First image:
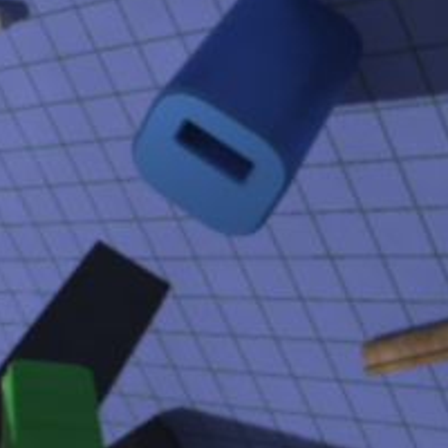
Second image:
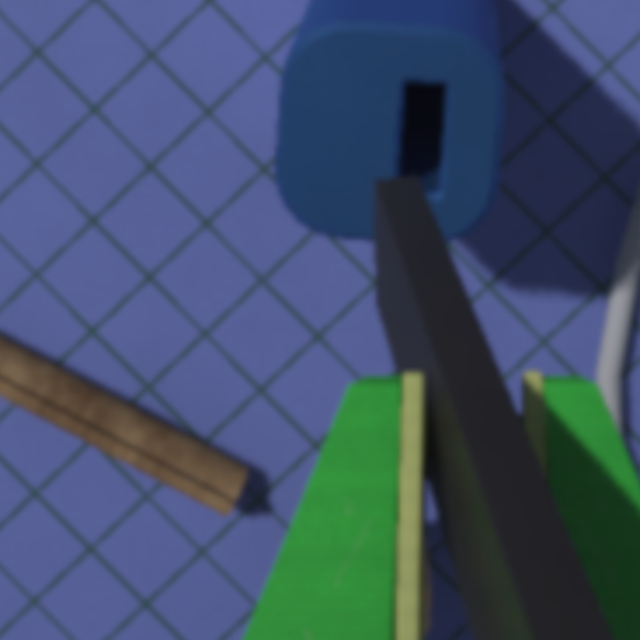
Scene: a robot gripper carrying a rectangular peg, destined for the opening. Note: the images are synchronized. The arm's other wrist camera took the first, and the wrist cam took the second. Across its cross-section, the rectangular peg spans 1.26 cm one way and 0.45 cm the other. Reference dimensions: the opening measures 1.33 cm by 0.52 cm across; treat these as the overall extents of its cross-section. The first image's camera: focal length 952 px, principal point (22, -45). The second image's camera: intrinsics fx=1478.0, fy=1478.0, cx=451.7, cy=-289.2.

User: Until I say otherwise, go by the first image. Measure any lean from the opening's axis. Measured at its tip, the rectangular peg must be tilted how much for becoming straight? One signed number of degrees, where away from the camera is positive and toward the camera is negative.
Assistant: -11°
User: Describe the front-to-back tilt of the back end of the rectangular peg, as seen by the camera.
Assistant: Leaning toward the camera
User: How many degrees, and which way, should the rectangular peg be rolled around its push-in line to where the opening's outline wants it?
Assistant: 5° clockwise.
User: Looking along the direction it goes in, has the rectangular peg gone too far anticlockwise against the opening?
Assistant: Yes
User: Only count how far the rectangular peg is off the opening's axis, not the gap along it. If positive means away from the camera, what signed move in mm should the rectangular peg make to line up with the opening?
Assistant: -1.8 mm
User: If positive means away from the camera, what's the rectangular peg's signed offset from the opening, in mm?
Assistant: +1.8 mm
